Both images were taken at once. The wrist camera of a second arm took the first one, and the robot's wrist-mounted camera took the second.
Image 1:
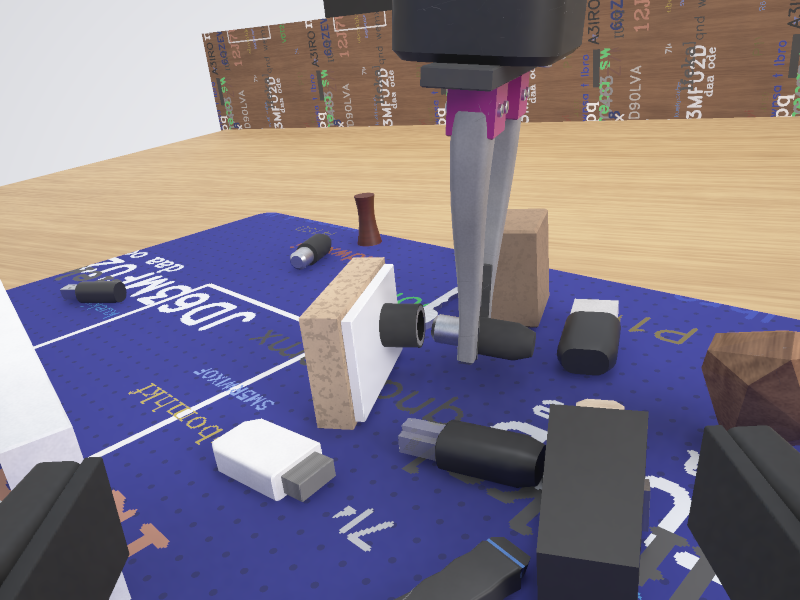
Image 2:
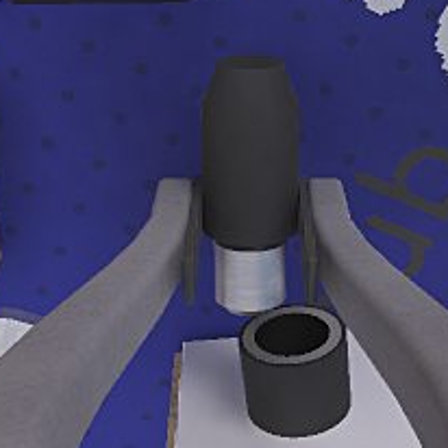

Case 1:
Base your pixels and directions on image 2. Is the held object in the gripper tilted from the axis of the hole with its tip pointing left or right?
Left

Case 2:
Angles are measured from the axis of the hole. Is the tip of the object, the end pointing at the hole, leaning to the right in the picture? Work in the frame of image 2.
No

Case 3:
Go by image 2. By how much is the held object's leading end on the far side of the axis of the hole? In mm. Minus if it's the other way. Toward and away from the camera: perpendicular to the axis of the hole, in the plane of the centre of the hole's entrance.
4

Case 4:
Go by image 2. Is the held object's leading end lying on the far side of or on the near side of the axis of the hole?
Far side

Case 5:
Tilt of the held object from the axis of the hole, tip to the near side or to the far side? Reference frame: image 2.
Near side
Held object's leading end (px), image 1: (434, 327)
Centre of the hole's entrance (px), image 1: (420, 325)
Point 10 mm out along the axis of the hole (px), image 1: (444, 325)
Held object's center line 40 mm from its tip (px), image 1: (529, 344)
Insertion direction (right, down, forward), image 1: [-0.97, 0.00, 0.26]
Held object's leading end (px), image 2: (250, 305)
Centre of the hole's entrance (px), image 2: (292, 334)
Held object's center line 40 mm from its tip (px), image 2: (250, 71)
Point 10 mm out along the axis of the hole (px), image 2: (286, 283)
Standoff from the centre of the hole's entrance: 4 mm
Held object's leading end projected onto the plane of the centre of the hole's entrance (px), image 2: (252, 324)
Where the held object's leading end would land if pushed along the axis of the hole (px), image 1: (424, 327)

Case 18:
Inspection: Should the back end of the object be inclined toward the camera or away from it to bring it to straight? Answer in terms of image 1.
The back end should be inclined 2° away from the camera.

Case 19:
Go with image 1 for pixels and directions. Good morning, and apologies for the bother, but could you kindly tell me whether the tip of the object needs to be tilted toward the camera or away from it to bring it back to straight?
Toward

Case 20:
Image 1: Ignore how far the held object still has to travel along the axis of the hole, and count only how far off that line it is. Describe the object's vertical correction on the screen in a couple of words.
Move it up

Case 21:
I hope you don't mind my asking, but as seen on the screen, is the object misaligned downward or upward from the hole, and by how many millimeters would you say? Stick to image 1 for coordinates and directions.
Downward, 1 mm
